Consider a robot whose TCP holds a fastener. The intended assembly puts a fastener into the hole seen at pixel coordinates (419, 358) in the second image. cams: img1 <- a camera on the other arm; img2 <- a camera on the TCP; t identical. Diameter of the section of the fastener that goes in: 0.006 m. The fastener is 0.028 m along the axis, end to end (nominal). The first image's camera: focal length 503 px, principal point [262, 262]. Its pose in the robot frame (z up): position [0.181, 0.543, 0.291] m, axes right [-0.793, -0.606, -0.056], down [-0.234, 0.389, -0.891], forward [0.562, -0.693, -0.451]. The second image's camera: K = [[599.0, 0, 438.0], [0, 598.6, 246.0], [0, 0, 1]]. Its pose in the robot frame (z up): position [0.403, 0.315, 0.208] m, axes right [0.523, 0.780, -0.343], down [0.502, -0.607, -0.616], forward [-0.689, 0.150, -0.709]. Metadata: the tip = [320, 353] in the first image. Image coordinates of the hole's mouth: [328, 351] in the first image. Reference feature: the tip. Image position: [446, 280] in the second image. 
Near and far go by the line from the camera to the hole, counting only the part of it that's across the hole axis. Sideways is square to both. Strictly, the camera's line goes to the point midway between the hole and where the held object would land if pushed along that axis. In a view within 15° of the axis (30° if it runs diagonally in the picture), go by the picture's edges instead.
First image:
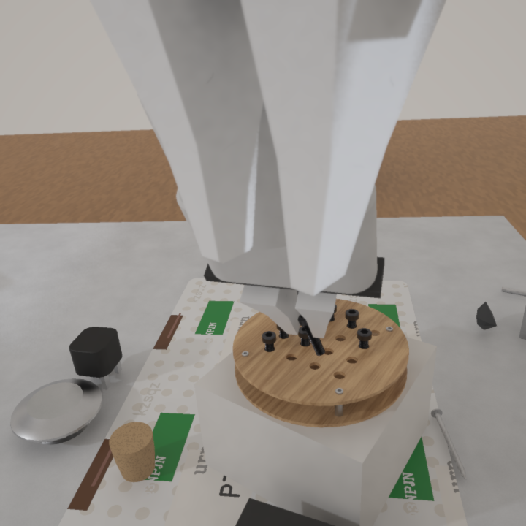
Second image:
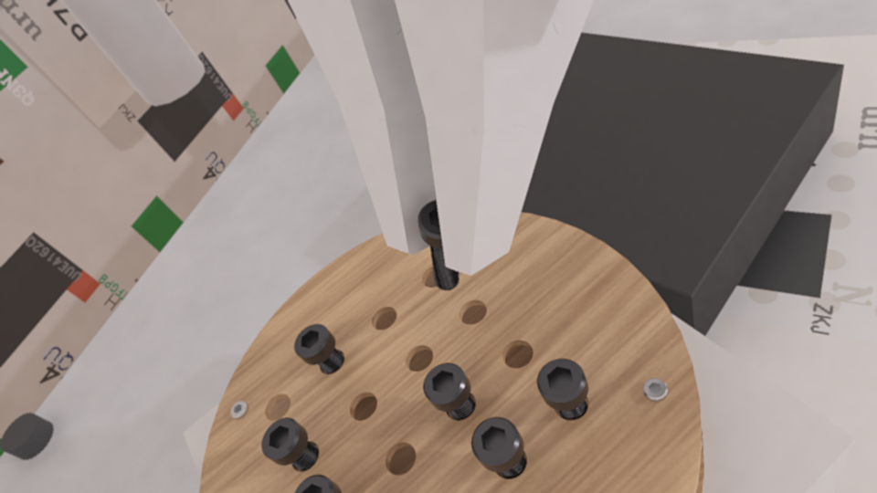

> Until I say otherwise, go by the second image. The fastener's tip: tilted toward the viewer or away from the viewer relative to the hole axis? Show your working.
Tip at [446, 280]
10 mm back along its center line: [445, 259]
If it were straight, that would be at [431, 254]
The difference has a component of 10.1 px toward the viewer
At about 3.28 px/mm, that's 10.1 / 3.28 = 3.1 mm
Its upper end leans asin(3.1 / 10) = 18° that way, so its tip points away from the viewer
Answer: Away
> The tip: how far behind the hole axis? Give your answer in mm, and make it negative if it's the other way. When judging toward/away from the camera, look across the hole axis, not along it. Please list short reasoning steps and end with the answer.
The second image: tip at [446, 280], hole at [419, 358]
The first image: tip at [320, 353], hole at [328, 351]
Let g be the gap along the axis, d the offset away from the second image's camera, and s the offset to the right in the second image
s ≈ 15.5 mm
In the second image it looks 10.3 mm out along the axis: 0.6 g + 0.8 d - 0.07 s = 10.3
In the first image it looks -1.1 mm out along the axis: 0.8 g - 0.36 d - 0.48 s = -1.1
Solving: g = 10.7 mm, d = 6.2 mm
Answer: 6.2
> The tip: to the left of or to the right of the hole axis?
Right
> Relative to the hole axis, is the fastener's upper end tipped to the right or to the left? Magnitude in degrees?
Right, 9°
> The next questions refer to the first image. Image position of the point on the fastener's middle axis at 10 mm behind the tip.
[315, 339]
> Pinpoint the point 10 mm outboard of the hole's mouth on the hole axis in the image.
[328, 338]
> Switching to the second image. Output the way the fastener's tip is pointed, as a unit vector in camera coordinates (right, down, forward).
[0.05, 0.49, 0.87]
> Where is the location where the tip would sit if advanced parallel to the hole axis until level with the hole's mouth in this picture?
[461, 305]
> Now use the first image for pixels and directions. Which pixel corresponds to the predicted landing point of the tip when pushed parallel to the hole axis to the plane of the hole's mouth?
[320, 367]
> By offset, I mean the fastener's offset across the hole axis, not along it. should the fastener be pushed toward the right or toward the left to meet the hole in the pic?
toward the right
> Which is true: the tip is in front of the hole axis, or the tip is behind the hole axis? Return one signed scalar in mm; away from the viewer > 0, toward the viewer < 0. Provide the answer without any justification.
-16.1
